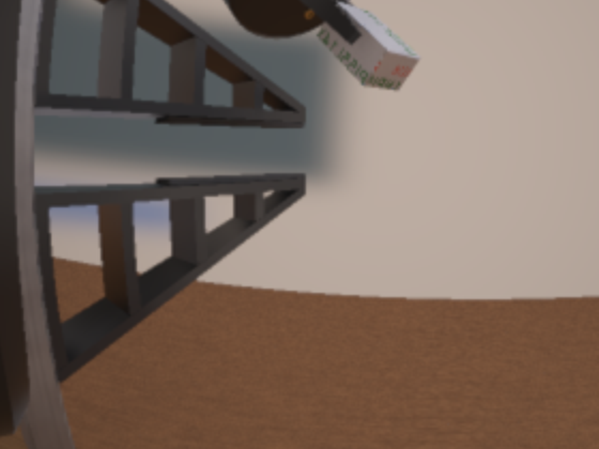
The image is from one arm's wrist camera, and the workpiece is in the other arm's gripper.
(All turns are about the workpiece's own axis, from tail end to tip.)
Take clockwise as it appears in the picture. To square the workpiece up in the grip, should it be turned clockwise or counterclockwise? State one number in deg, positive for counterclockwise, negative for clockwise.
-19

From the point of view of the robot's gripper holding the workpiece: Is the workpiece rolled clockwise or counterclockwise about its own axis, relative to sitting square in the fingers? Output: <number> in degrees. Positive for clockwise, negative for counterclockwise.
+19

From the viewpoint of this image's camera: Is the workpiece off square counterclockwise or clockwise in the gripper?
counterclockwise

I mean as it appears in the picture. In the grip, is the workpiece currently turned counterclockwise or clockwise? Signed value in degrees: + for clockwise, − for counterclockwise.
-19
